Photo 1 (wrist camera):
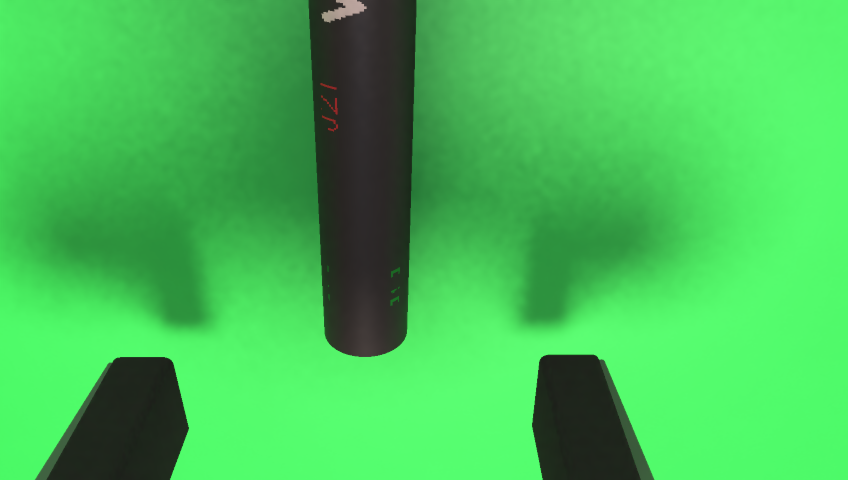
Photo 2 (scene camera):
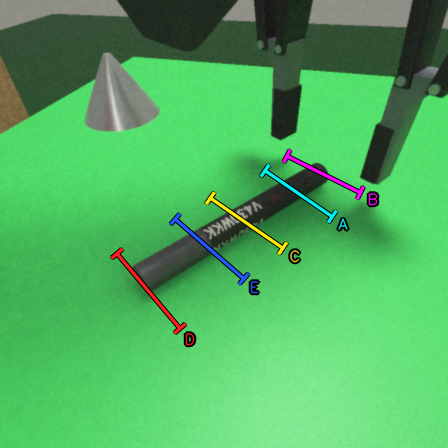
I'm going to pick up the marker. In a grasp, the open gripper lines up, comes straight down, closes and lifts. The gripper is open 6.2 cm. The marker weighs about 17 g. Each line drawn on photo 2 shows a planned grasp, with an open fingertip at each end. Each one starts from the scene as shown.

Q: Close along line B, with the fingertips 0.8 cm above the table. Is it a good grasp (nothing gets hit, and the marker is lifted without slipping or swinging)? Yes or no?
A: Yes

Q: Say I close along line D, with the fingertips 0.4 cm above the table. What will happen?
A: It's held firmly, and lifts cleanly.
